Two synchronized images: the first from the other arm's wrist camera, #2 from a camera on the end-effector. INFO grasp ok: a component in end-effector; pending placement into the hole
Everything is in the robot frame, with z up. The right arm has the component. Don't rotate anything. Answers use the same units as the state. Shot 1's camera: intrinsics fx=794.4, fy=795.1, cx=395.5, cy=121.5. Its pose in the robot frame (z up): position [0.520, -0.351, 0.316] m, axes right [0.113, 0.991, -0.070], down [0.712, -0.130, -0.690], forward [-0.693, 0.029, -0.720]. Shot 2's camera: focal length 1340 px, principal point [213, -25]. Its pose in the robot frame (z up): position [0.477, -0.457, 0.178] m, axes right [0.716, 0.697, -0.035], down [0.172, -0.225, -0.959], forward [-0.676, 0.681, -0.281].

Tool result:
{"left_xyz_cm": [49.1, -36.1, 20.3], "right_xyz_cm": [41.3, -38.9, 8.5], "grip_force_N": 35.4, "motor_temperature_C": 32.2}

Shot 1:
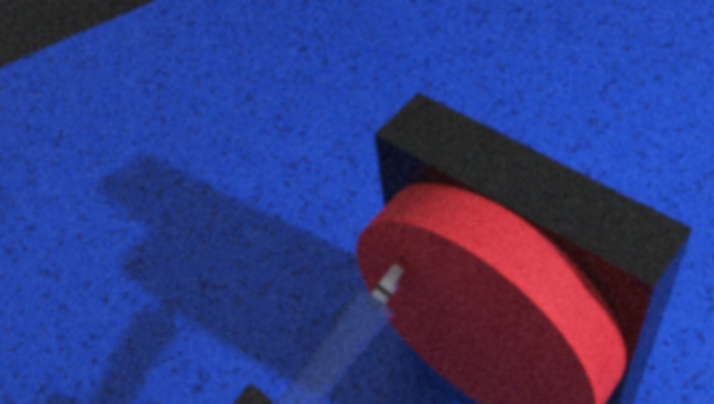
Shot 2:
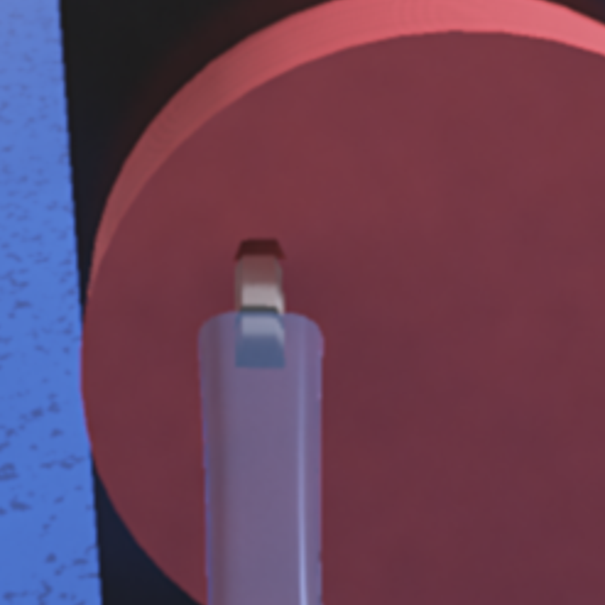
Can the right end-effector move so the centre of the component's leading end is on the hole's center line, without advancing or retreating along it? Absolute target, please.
[41.3, -38.9, 8.5]

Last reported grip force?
35.4 N
